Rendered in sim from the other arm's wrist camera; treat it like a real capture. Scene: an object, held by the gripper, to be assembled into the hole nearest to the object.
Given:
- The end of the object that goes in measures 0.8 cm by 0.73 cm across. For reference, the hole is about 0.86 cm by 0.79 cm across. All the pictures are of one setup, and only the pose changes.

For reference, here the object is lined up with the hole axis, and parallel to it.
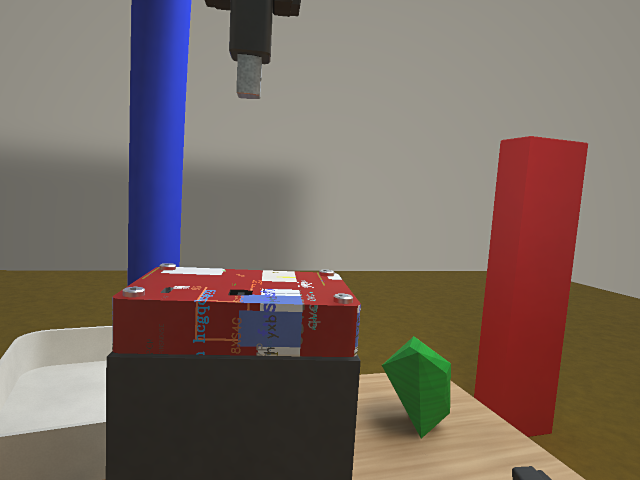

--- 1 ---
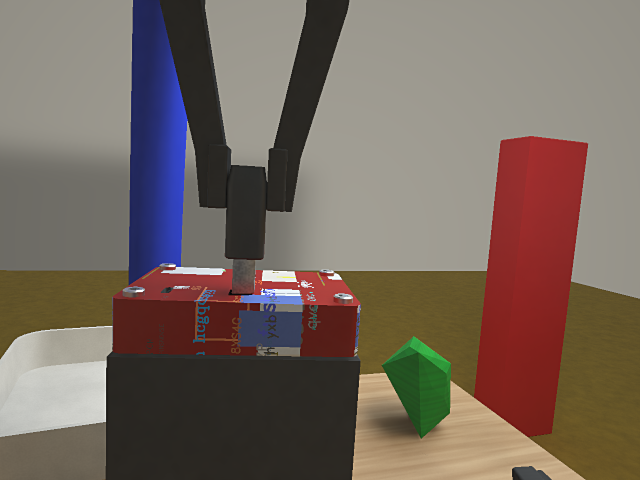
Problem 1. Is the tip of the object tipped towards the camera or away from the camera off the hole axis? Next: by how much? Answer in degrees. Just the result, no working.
0.4 deg away
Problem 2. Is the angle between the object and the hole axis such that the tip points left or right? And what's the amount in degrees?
0.1 deg right

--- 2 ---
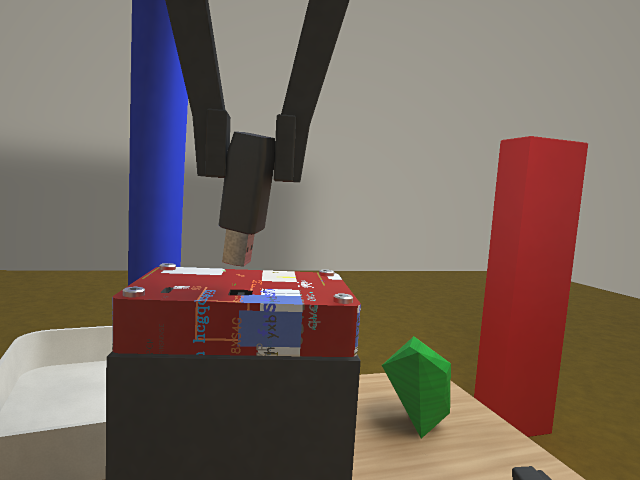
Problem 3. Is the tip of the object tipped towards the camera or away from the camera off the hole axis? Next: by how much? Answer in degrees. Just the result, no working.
10.0 deg away
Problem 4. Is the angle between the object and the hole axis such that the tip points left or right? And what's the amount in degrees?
5.3 deg left

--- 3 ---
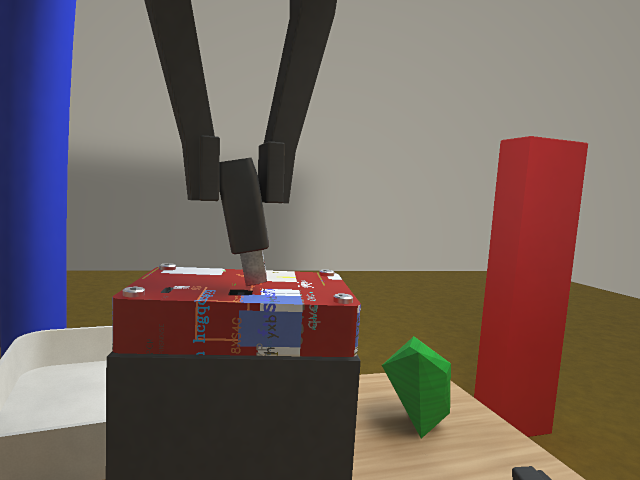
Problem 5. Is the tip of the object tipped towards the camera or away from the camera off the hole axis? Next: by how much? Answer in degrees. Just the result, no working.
4.2 deg away
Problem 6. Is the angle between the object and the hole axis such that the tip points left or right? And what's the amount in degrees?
12.2 deg right
